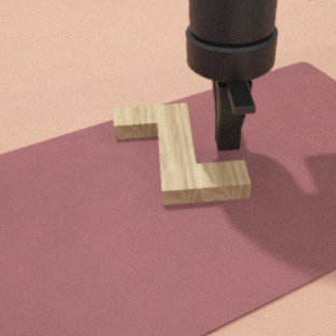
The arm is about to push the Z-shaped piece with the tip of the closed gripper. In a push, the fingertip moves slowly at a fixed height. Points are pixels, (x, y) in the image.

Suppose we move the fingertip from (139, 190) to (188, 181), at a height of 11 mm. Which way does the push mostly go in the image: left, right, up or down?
right

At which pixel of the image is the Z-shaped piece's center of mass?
(176, 149)

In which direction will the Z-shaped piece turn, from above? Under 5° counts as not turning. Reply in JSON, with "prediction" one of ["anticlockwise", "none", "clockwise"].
{"prediction": "anticlockwise"}
